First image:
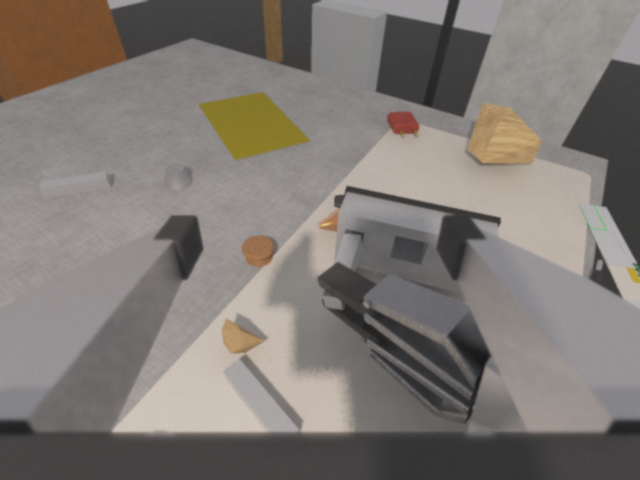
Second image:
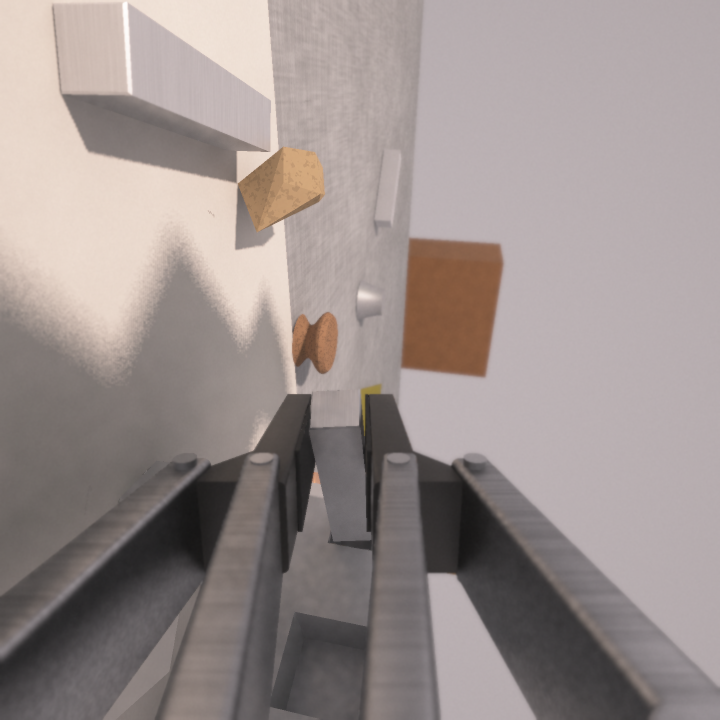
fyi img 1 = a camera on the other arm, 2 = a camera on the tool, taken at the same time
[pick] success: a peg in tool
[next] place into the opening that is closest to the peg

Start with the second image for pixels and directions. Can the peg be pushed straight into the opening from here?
Not yet. Turn the peg 11.7° clockwise, as seen from its back end. Then push it straight in.
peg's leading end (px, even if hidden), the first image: (353,240)
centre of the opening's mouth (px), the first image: (353,237)
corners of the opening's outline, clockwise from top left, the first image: (345,229), (364,233), (361,246), (344,242)
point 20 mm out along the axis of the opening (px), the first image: (348,255)
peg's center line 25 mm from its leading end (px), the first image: (346,262)
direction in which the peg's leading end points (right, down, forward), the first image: [0.29, -0.70, 0.66]
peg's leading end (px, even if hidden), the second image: (352,523)
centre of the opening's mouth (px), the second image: (354,525)
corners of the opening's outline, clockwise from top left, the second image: (338,503), (378,510), (371,549), (329,542)
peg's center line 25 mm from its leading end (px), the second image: (347,485)
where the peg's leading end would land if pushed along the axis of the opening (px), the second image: (353,526)
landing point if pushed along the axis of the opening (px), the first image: (354,238)
